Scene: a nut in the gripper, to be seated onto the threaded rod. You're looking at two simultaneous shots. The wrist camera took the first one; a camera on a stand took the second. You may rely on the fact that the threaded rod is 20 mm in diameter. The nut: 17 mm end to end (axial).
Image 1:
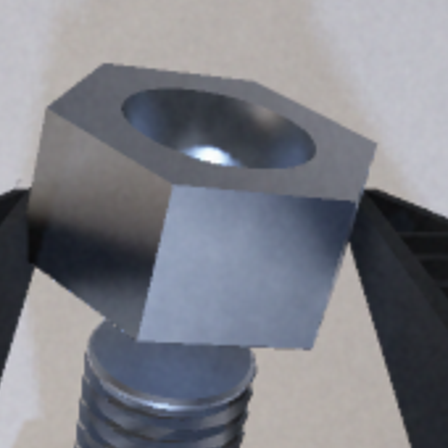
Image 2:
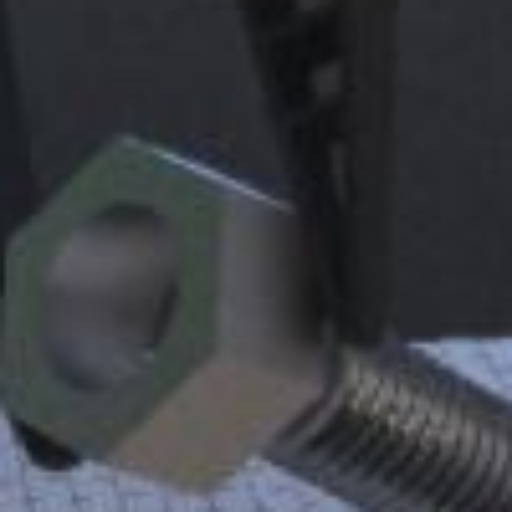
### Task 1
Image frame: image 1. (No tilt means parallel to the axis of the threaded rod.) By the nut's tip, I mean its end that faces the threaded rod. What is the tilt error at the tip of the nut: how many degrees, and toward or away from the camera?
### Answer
5° toward the camera

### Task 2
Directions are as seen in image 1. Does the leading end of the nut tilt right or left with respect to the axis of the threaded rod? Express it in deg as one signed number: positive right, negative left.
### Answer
-4

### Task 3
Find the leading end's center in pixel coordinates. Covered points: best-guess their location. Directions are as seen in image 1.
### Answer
(185,268)

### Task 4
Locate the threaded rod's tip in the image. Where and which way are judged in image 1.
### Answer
(172,349)

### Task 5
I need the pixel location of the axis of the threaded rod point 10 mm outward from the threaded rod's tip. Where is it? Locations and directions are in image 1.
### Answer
(183,275)

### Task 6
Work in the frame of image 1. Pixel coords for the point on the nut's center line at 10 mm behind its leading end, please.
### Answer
(204,186)

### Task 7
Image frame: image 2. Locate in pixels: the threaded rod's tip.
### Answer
(278,368)

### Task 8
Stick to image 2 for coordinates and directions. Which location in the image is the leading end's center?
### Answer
(217,335)

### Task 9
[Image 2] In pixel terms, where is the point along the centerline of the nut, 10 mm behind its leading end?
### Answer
(154,312)

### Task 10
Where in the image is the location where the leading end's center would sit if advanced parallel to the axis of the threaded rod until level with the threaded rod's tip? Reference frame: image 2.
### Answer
(278,369)

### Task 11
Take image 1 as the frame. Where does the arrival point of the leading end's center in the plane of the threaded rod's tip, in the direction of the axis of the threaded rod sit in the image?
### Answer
(172,348)
